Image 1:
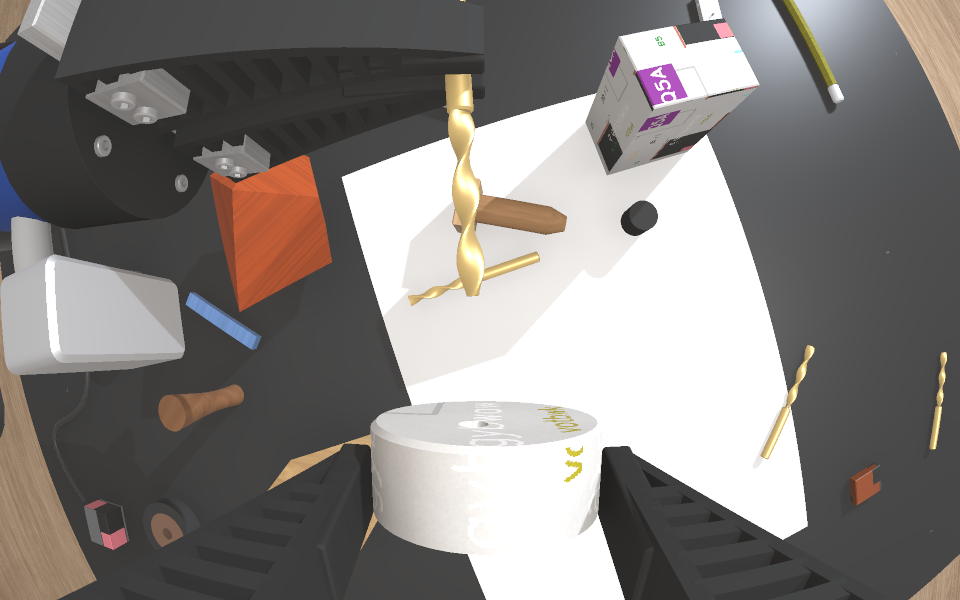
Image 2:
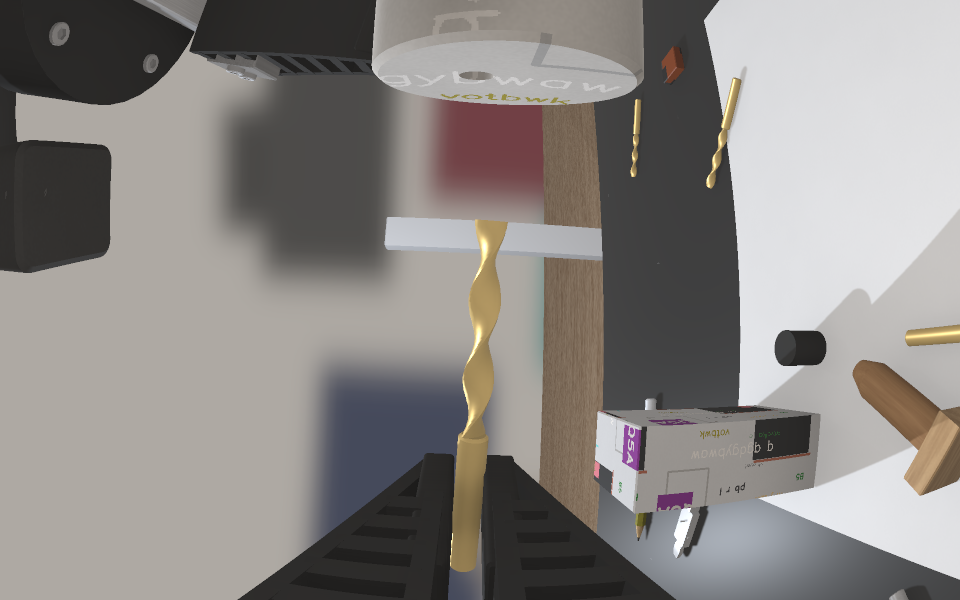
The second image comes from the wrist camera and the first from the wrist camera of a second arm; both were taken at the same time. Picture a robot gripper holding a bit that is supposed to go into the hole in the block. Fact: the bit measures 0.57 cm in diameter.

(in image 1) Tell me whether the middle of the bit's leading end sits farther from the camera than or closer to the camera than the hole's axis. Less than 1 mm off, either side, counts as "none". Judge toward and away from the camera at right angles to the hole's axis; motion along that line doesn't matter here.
Farther
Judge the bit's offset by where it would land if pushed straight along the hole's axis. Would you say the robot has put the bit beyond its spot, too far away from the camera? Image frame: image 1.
Yes
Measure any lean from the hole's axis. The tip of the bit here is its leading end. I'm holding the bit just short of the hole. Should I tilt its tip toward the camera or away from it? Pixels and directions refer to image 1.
Toward the camera.
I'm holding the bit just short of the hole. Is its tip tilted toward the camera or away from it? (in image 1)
Away from the camera.
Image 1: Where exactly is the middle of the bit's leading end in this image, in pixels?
(472, 296)
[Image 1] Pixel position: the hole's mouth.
(473, 424)
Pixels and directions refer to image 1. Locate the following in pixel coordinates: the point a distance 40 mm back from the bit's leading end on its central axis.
(460, 109)
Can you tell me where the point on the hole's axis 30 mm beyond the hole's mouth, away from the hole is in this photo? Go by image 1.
(474, 272)
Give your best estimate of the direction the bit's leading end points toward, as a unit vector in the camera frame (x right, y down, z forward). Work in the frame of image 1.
[0.07, 1.00, 0.00]
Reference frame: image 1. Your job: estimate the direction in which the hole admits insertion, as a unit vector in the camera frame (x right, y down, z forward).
[-0.01, 1.00, -0.05]
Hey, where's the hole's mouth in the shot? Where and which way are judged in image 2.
(476, 75)
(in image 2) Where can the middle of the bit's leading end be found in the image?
(491, 220)
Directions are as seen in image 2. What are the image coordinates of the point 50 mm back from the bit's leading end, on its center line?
(469, 483)
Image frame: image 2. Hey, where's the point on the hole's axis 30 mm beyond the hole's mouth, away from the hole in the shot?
(471, 245)
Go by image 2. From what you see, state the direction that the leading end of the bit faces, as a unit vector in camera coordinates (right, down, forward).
[0.08, -0.99, -0.14]
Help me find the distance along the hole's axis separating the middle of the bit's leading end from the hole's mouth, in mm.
25.5 mm
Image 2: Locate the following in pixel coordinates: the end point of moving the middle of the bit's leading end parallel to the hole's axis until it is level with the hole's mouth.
(496, 76)
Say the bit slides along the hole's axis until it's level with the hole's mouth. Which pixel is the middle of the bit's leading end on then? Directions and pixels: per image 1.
(471, 420)
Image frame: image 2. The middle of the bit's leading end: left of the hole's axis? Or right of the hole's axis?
Right
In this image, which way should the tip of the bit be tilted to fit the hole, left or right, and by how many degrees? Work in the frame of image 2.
Left, 3 degrees
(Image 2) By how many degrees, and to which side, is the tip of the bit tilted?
3° to the right
